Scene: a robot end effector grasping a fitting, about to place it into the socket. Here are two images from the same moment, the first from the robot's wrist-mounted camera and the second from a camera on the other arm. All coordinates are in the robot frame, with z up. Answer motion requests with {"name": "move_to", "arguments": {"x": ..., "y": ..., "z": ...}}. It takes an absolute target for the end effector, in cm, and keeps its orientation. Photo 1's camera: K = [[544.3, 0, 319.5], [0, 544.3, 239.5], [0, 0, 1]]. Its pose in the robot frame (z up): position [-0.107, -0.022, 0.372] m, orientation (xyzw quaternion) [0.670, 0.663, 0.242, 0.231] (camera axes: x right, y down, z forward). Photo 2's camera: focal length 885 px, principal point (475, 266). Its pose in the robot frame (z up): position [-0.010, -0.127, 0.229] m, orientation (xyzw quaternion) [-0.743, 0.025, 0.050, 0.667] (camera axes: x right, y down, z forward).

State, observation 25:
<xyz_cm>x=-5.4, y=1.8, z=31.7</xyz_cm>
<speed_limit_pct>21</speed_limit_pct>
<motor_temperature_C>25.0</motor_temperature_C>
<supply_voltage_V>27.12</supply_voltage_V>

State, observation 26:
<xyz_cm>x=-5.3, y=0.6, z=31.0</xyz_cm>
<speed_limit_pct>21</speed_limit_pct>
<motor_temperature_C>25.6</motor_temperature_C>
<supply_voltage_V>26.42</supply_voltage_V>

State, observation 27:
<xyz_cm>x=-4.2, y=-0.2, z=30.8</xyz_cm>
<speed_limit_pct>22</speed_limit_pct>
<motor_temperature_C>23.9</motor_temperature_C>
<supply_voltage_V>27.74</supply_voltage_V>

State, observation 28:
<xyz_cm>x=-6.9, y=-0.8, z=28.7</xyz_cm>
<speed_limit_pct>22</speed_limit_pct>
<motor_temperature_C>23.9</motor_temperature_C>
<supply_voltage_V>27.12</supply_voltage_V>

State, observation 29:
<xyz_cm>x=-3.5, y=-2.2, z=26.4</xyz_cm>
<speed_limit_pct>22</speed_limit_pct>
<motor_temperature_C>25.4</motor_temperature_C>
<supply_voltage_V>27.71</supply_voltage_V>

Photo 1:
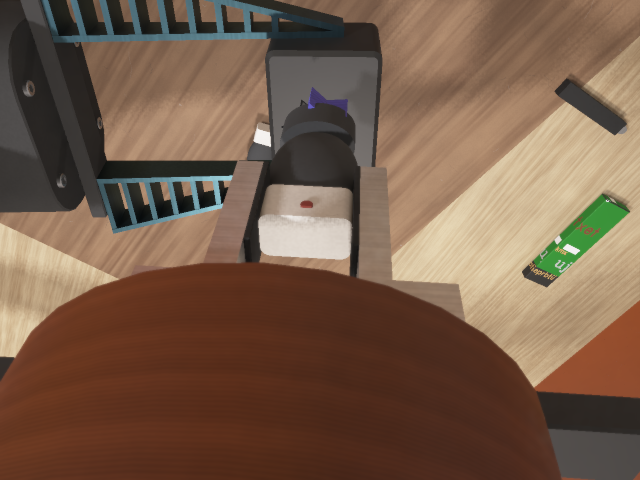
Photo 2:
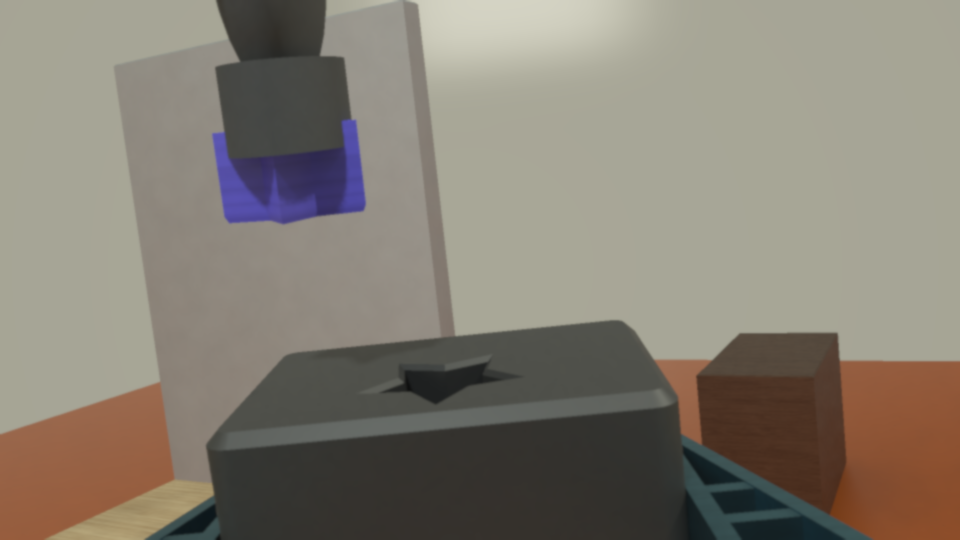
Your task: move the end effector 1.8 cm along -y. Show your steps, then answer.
Now at x=-3.5, y=-2.2, z=26.4
Move by x=0.0, y=-1.8, z=0.0
x: -3.5 + 0.0 = -3.5
y: -2.2 - 1.8 = -4.0
z: 26.4 + 0.0 = 26.4
Final answer: {"name": "move_to", "arguments": {"x": -3.5, "y": -4.0, "z": 26.4}}
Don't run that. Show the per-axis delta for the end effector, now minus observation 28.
x=3.4, y=-1.4, z=-2.3
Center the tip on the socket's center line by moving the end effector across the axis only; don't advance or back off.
{"name": "move_to", "arguments": {"x": -2.0, "y": -2.6, "z": 26.4}}
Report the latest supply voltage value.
27.71 V
